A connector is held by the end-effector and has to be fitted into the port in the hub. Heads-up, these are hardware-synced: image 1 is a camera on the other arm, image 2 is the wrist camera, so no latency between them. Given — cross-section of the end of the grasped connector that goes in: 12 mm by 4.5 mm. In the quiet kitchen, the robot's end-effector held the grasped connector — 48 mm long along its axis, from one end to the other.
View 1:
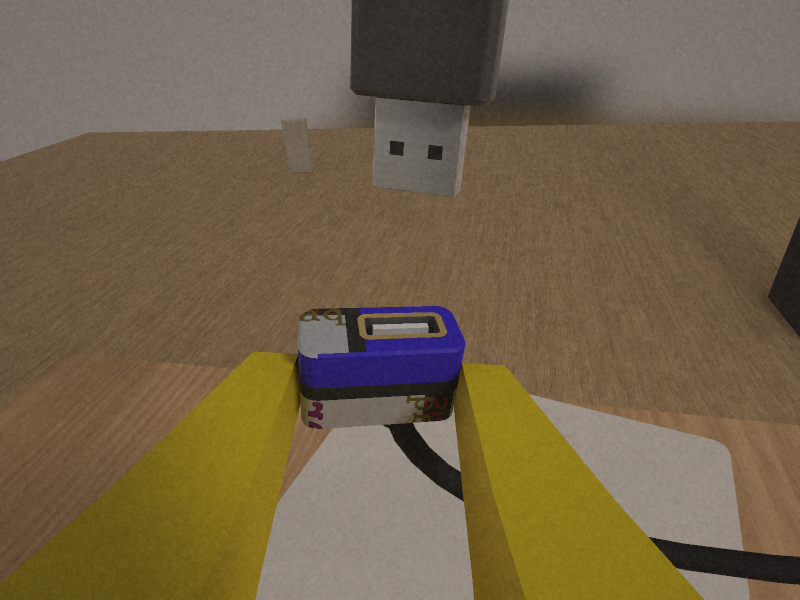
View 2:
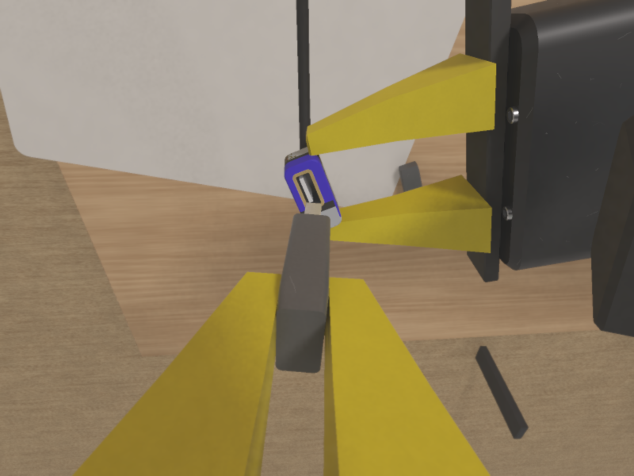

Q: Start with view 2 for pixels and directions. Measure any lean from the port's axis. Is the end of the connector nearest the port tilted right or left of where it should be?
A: right

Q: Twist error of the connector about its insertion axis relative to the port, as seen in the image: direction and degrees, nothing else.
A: clockwise 25°

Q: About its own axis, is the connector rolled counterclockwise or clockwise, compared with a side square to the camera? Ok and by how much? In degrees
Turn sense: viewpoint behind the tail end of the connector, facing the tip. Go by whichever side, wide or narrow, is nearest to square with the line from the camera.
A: Counterclockwise, 2 degrees

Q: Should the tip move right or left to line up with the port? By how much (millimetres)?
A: 0.0 mm

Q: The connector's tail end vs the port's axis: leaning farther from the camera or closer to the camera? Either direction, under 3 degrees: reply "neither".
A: neither

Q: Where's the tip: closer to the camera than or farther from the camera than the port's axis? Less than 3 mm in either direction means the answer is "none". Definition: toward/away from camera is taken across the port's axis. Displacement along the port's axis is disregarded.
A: none
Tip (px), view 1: (416, 189)
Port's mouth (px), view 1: (401, 325)
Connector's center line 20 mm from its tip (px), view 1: (429, 28)
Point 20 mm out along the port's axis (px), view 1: (412, 215)
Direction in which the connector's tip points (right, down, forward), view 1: [-0.07, 0.89, 0.44]
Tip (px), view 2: (312, 221)
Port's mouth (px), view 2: (308, 190)
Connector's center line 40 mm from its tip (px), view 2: (302, 314)
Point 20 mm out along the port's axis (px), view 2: (311, 215)
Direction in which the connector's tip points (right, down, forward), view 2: [0.04, -0.52, 0.85]
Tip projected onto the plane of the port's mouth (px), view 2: (308, 189)
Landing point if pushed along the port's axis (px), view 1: (402, 325)

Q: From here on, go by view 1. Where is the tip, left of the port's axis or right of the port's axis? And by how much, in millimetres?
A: Right, 0.2 mm

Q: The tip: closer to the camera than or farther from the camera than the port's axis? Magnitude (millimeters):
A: 0.0 mm

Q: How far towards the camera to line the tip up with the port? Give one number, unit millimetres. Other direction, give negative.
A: 0.0
